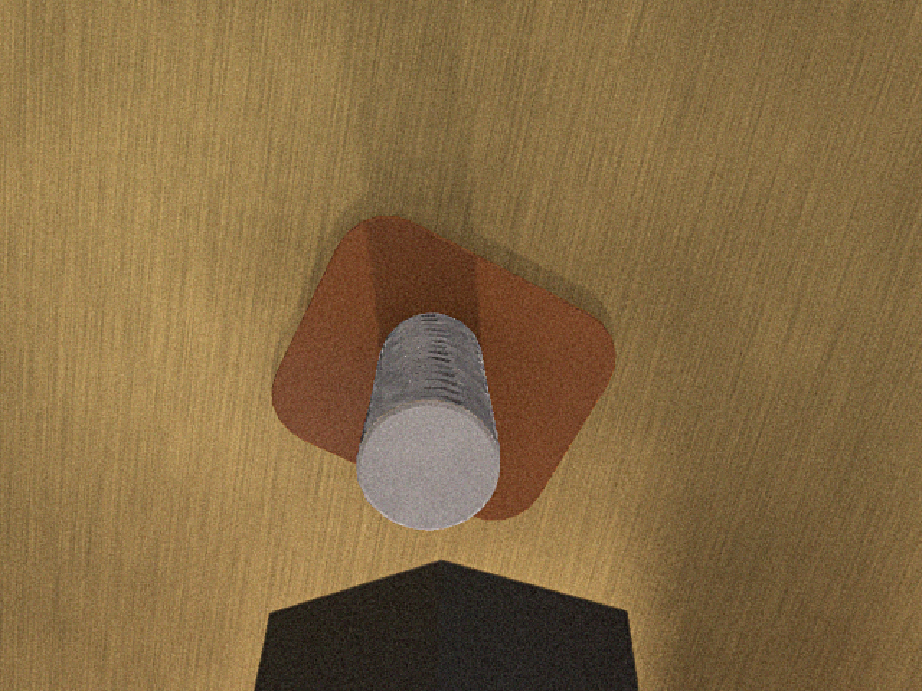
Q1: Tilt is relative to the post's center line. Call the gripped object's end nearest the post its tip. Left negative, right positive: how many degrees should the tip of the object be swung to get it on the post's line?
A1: -2°

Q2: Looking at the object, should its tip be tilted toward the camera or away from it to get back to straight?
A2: away

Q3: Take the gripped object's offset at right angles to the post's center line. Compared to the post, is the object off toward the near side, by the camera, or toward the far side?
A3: Toward the far side, 6 mm.

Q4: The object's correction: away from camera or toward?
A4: Toward the camera.

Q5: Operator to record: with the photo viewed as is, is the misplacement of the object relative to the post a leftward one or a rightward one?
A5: Rightward

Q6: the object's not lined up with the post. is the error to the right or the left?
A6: to the right
